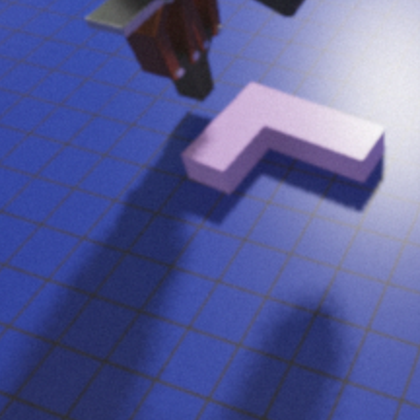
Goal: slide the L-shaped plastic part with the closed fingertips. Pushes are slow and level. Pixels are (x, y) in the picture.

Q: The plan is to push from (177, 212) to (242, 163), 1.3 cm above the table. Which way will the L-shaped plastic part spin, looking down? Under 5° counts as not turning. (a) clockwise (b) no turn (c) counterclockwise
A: b
